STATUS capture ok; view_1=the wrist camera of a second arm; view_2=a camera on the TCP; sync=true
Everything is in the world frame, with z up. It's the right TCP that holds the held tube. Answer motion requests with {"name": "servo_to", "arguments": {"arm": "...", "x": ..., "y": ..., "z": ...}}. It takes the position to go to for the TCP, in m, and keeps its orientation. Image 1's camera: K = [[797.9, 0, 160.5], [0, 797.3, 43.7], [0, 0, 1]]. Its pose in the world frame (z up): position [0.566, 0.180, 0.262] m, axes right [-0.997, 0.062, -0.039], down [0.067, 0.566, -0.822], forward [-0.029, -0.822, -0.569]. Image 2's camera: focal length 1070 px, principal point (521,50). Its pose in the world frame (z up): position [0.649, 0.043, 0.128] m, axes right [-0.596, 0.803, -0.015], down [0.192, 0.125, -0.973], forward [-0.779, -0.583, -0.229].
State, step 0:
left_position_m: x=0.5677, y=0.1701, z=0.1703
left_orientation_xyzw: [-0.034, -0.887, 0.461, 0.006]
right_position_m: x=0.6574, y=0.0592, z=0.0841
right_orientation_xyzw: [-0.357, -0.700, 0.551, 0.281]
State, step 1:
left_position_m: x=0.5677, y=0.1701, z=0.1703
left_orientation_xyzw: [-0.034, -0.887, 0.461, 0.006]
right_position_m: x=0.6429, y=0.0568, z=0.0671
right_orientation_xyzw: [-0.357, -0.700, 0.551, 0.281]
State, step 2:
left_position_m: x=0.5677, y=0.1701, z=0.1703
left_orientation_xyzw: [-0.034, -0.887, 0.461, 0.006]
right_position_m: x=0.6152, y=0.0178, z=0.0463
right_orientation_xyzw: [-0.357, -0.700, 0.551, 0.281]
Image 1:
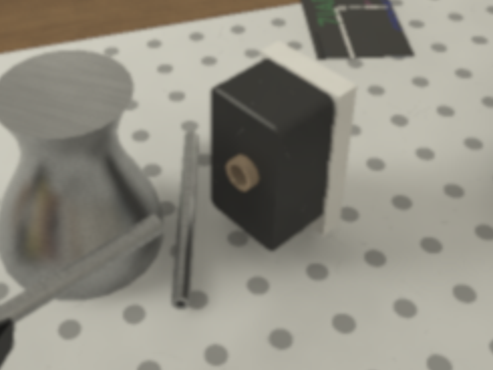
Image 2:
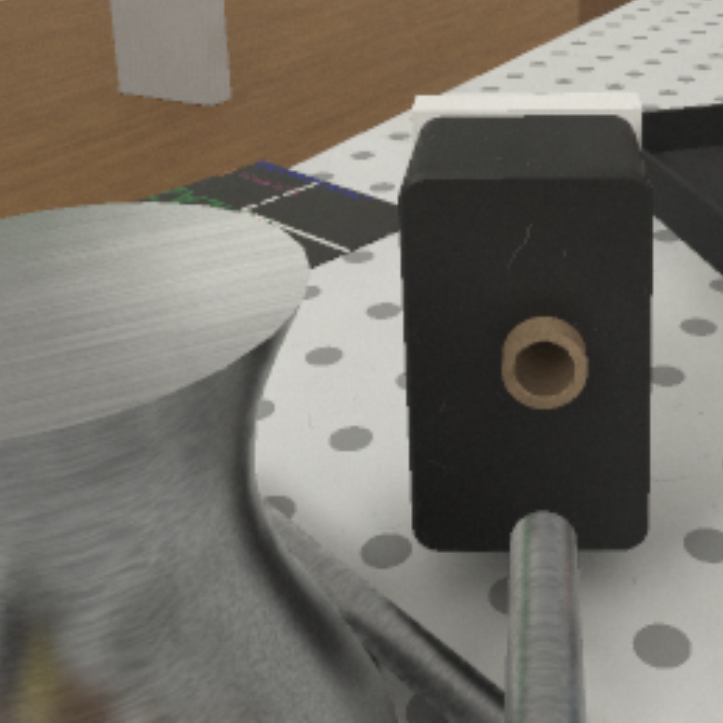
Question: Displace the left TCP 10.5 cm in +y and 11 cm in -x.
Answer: {"name": "servo_to", "arguments": {"arm": "left", "x": 0.4577, "y": 0.2751, "z": 0.1703}}

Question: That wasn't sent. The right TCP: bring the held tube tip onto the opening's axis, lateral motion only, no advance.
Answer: {"name": "servo_to", "arguments": {"arm": "right", "x": 0.6149, "y": 0.0182, "z": 0.0448}}
